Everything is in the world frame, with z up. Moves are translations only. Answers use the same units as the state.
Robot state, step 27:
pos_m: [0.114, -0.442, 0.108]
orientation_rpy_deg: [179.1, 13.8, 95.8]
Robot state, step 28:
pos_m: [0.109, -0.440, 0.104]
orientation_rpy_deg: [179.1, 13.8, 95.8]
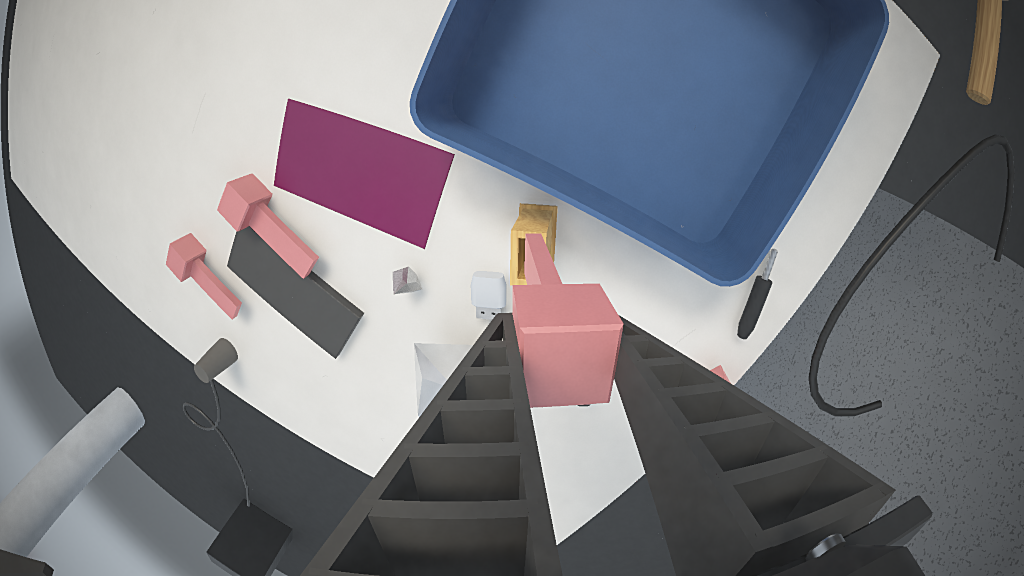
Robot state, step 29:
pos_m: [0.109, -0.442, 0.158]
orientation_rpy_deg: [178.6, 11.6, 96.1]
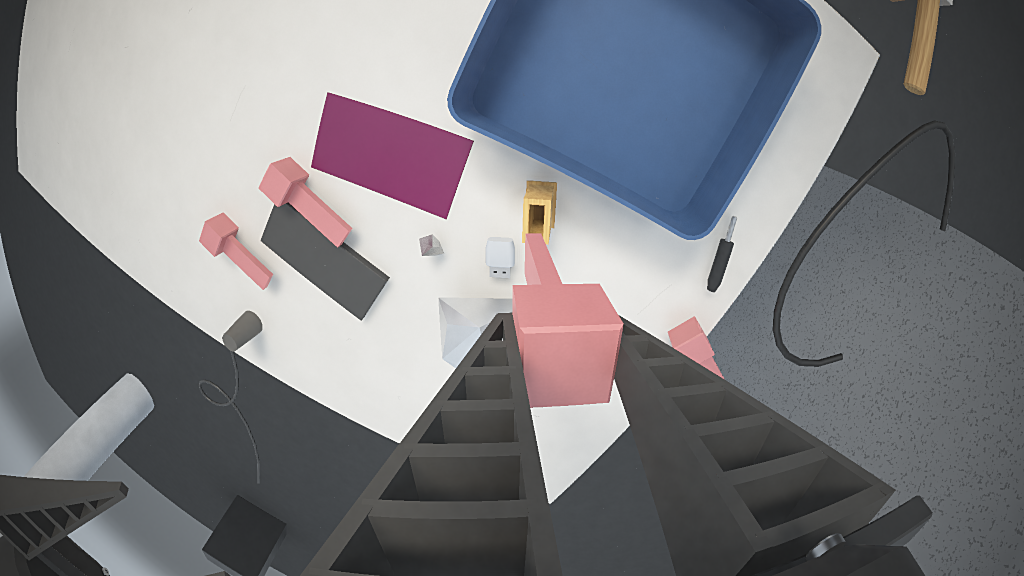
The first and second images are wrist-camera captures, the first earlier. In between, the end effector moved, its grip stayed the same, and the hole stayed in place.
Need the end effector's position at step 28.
[0.109, -0.440, 0.104]

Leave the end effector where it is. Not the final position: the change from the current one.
[0.000, 0.000, 0.000]
